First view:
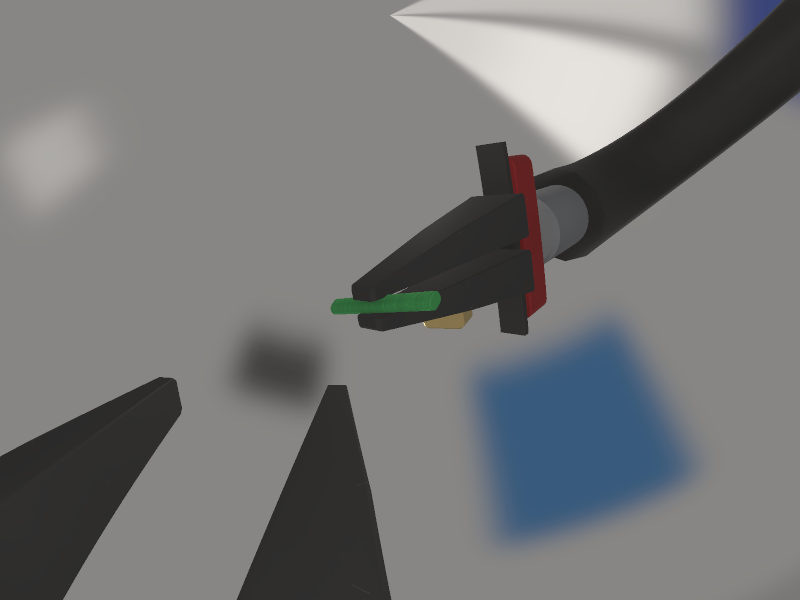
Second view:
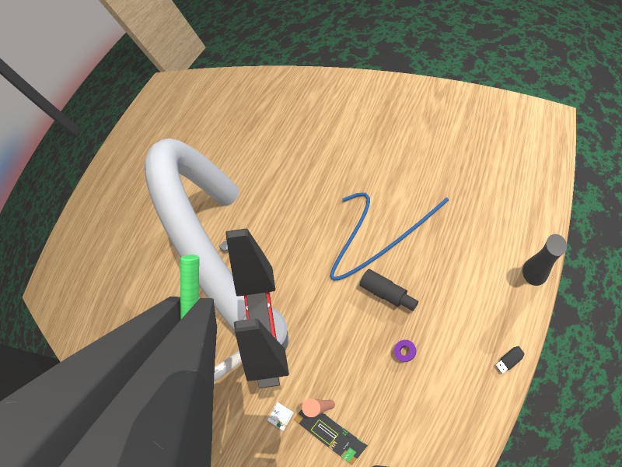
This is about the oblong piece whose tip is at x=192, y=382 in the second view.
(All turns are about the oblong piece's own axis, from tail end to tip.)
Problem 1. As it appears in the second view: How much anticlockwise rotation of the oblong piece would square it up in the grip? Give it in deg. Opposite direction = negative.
28
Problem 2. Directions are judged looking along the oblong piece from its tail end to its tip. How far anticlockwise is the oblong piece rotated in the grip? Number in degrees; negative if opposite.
-28
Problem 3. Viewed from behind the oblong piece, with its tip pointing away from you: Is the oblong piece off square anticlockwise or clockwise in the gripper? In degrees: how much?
Clockwise, 28°
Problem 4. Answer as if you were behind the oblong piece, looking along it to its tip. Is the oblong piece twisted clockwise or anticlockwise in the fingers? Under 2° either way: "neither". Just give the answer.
Clockwise
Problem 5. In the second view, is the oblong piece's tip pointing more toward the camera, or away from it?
Away
